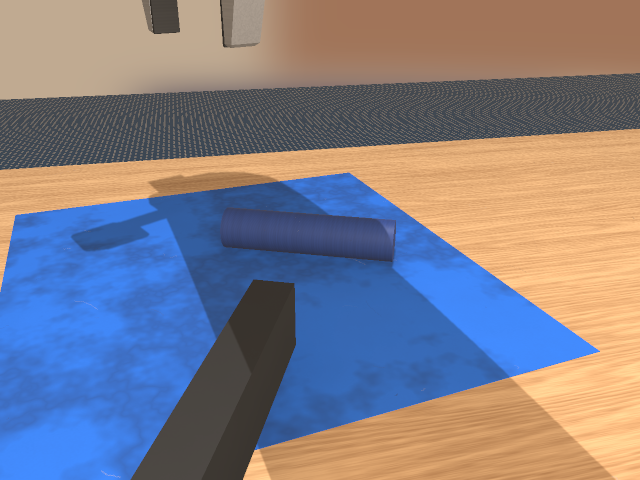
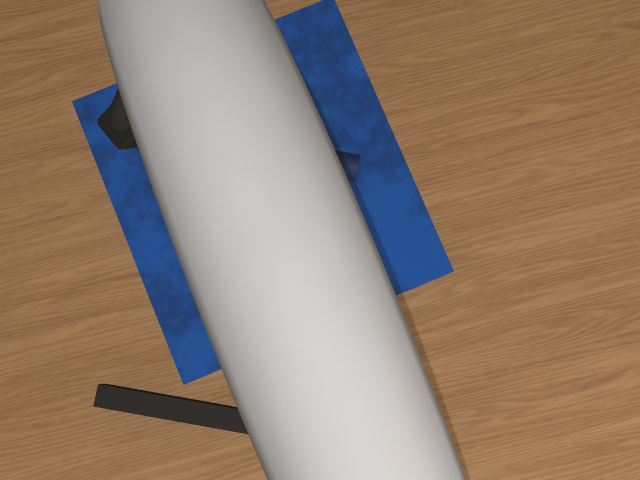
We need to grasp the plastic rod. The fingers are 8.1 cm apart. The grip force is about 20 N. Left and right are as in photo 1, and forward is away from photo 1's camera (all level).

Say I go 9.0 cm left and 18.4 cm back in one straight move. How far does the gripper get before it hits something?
All the way
